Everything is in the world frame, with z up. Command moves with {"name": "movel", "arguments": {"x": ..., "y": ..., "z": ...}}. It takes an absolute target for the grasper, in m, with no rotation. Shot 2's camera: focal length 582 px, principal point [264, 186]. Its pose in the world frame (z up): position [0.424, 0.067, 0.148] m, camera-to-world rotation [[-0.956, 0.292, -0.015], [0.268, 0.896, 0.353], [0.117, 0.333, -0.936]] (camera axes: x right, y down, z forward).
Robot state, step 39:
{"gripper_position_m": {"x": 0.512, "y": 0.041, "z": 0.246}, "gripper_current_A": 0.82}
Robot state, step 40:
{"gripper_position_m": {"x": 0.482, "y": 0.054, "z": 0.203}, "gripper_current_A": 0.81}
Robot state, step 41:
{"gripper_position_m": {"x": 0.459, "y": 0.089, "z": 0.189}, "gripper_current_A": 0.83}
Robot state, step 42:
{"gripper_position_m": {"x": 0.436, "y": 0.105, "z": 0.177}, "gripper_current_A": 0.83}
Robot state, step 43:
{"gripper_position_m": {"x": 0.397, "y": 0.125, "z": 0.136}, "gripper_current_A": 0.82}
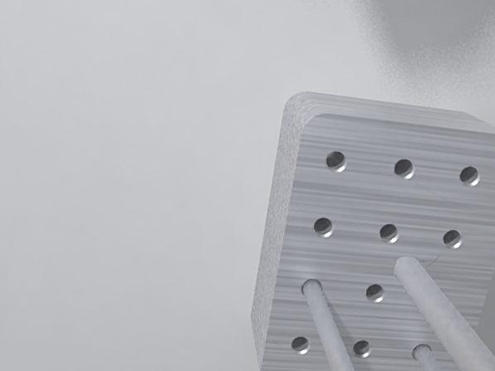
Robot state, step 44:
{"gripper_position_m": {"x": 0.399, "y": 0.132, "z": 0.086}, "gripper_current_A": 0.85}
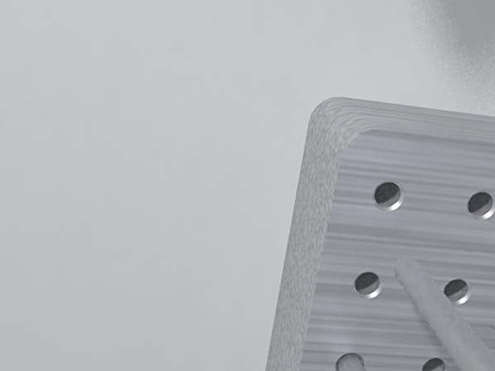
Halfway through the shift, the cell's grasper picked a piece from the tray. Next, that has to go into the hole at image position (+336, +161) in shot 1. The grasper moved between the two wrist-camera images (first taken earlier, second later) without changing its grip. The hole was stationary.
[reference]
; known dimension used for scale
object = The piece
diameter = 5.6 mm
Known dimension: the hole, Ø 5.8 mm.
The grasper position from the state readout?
{"x": 0.399, "y": 0.132, "z": 0.086}
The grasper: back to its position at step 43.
{"name": "movel", "arguments": {"x": 0.397, "y": 0.125, "z": 0.136}}
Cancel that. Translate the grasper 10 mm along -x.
{"name": "movel", "arguments": {"x": 0.389, "y": 0.132, "z": 0.086}}
